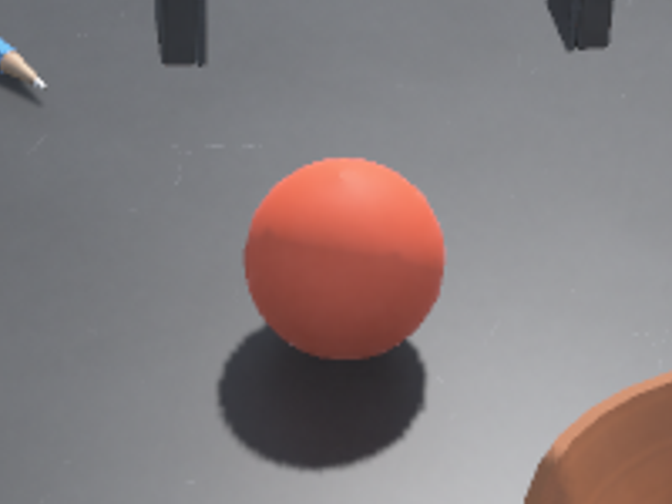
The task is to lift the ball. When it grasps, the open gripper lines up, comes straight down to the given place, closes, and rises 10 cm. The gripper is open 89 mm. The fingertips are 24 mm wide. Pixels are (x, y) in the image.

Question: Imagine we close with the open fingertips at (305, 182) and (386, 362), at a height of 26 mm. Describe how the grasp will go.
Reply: It's held firmly, and lifts cleanly.
